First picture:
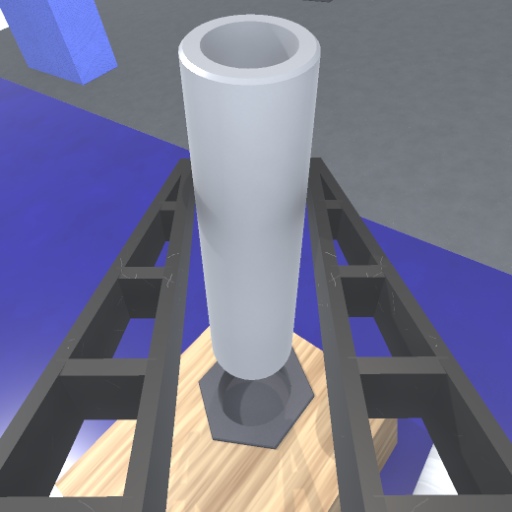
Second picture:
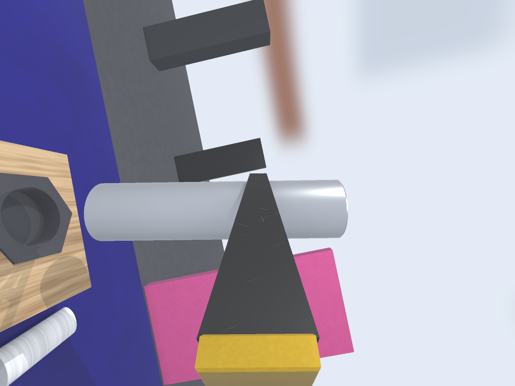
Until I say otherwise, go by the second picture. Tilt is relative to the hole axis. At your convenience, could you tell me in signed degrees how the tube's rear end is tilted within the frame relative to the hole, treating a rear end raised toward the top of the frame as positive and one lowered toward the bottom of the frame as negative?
-11°

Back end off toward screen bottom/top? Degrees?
Toward screen bottom, 11°

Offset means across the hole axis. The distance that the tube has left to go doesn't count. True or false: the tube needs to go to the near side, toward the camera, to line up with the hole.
True

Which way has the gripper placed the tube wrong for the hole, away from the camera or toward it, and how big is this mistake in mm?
Away from the camera, 2 mm.

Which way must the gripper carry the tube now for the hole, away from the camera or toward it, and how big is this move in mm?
Toward the camera, 2 mm.

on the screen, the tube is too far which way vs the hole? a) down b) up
a

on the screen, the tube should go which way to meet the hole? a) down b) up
b
